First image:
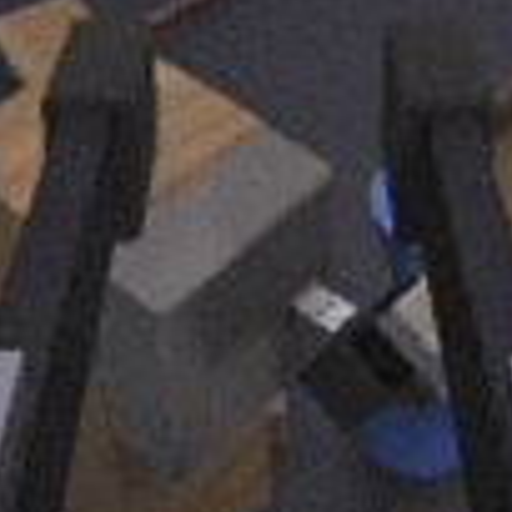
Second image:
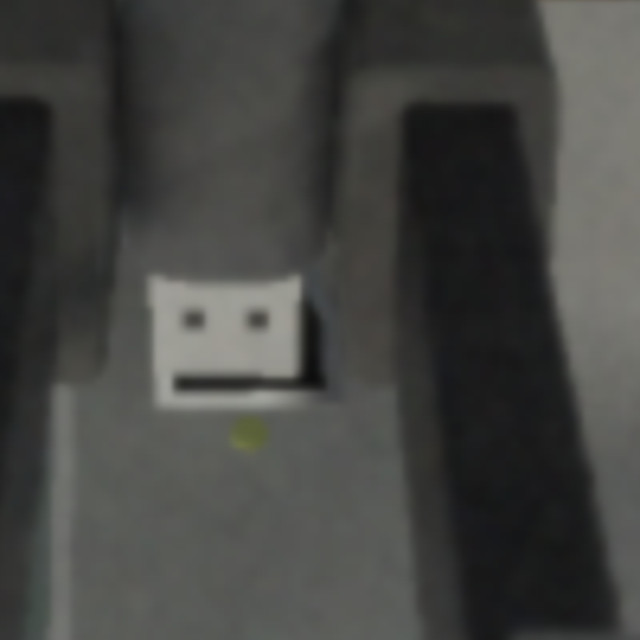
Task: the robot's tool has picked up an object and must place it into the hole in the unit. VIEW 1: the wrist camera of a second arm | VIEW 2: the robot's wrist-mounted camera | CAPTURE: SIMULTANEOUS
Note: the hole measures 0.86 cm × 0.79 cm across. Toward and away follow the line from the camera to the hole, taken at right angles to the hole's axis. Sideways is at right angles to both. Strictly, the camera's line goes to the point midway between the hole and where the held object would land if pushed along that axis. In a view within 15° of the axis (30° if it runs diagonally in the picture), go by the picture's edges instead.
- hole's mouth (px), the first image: [300, 306]
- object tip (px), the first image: [304, 305]
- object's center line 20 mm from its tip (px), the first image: [376, 352]
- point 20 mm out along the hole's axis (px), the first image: [372, 354]
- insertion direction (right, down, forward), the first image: [-0.75, -0.44, 0.50]
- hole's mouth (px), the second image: [247, 333]
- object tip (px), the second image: [225, 324]
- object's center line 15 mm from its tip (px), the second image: [226, 164]
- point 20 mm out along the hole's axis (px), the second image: [251, 115]
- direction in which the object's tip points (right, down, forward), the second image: [-0.01, 0.63, 0.78]
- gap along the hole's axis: 0.2 mm
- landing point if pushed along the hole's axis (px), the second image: [225, 326]
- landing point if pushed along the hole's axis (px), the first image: [304, 305]
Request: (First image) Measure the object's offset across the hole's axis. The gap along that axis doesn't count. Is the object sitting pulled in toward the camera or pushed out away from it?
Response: Pushed out away from the camera, 1.1 mm.
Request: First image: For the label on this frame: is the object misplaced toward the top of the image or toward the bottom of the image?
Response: Top
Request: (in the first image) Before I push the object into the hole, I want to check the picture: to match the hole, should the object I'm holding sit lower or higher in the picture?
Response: lower
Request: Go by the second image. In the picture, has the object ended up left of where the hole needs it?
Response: Yes
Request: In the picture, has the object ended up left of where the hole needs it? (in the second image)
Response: Yes
